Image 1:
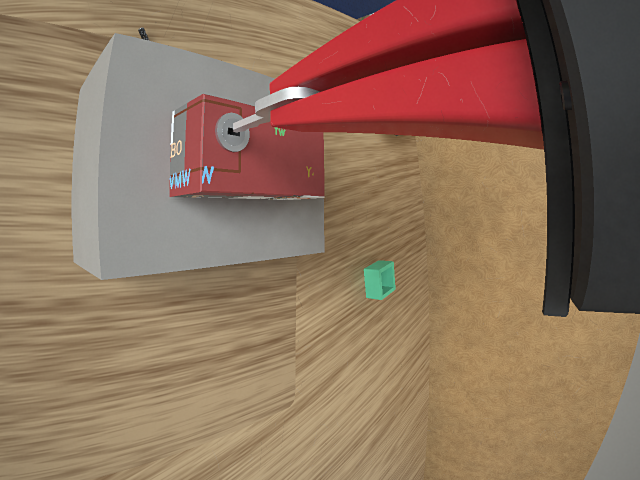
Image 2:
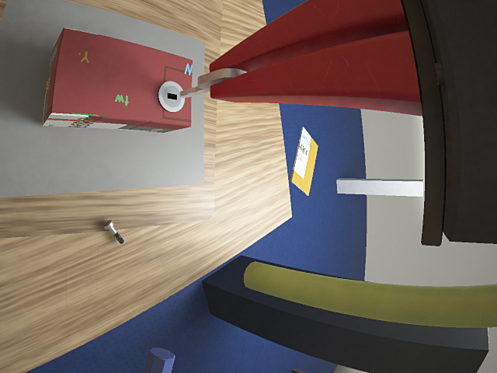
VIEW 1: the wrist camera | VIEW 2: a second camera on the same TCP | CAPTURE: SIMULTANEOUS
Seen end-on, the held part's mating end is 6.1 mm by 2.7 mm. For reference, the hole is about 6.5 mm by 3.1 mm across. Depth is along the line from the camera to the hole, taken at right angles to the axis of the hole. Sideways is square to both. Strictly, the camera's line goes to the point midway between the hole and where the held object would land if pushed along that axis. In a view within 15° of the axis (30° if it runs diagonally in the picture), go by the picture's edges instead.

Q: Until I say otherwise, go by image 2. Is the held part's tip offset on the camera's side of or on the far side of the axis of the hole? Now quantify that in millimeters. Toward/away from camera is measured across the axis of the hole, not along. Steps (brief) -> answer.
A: Image 2: tip at (181, 95), hole at (172, 96)
Image 1: tip at (235, 129), hole at (233, 131)
Let g be the gap along the axis, d the offset away from image 2's camera, and s the offset downward in image 2
s ≈ 1.1 mm
In image 2 it looks 4.7 mm out along the axis: 0.61 g + 0.79 d = 4.7
In image 1 it looks 0.8 mm out along the axis: 0.62 g - 0.79 d - 0.03 s = 0.8
Solving: g = 4.5 mm, d = 2.5 mm
Answer: far side, 2.5 mm
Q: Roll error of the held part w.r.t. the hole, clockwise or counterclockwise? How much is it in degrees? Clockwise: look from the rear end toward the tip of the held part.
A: counterclockwise, 3°
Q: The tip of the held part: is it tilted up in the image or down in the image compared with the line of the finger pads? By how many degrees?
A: up, 2°
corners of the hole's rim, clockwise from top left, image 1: (227, 127), (240, 129), (239, 136), (227, 134)
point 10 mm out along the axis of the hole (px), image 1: (248, 127)
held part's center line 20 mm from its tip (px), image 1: (267, 116)
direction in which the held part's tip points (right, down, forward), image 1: [-0.76, 0.02, 0.65]
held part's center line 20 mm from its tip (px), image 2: (206, 87)
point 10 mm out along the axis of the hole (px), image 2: (183, 92)
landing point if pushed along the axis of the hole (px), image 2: (176, 97)
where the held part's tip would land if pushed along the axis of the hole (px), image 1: (228, 131)
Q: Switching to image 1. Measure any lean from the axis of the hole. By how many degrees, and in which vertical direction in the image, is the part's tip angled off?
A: 2° down
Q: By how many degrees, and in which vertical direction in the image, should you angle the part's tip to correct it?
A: 2° up
